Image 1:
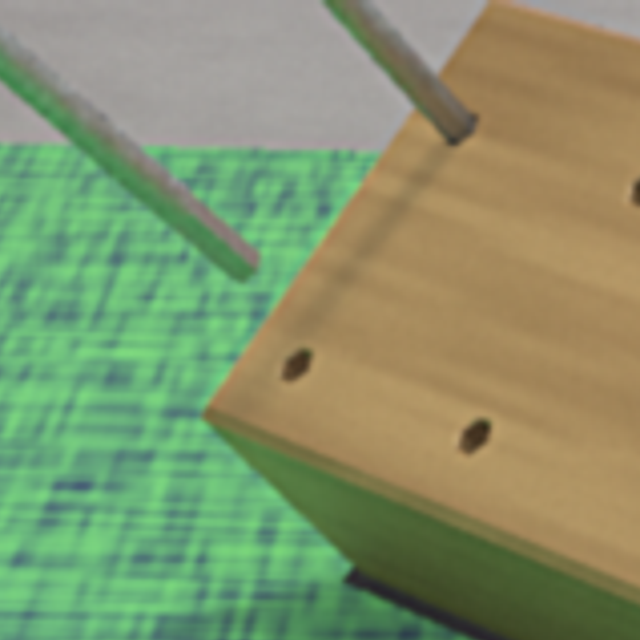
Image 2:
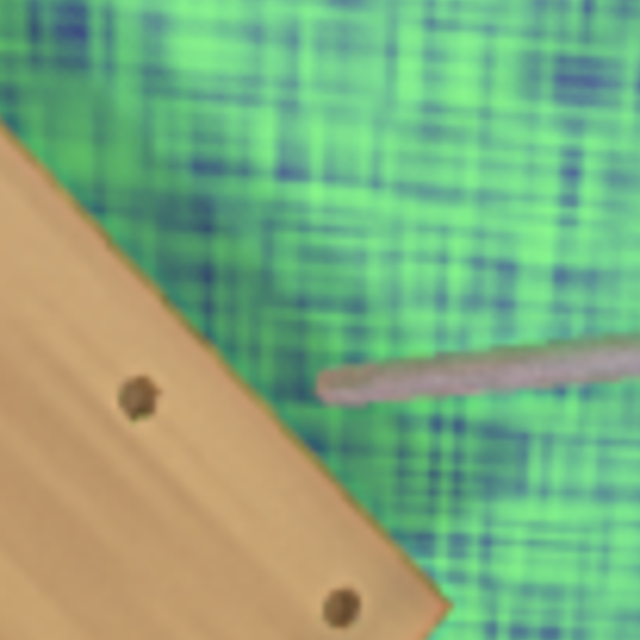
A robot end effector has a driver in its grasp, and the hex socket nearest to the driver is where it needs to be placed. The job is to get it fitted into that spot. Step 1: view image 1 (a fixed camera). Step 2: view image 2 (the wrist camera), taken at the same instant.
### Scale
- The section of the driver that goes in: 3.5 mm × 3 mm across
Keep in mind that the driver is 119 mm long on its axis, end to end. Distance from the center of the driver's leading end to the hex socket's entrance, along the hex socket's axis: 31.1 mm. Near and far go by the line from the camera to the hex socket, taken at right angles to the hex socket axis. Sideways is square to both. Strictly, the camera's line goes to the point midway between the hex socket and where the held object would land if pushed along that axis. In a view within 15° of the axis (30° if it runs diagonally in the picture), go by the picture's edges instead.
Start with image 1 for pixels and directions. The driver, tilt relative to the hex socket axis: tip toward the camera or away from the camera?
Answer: away

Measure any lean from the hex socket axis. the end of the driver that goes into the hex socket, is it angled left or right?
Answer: right

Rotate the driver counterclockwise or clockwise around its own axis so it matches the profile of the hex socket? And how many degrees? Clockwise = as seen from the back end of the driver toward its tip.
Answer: Hard to tell from this view: probably between 21° clockwise and 17° counterclockwise. A closer look or another angle would help.
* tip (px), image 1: (247, 267)
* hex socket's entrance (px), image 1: (473, 436)
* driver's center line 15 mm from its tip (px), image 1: (141, 175)
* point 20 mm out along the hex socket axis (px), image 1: (348, 306)
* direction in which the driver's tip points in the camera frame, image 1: [0.57, 0.33, 0.75]
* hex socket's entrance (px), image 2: (140, 398)
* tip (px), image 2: (332, 385)
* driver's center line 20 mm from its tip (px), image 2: (455, 373)
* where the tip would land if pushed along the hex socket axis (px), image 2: (174, 368)
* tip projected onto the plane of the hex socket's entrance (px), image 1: (446, 470)

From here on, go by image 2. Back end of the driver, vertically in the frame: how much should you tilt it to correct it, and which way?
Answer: 6°, down

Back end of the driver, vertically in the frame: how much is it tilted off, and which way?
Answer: 6°, up
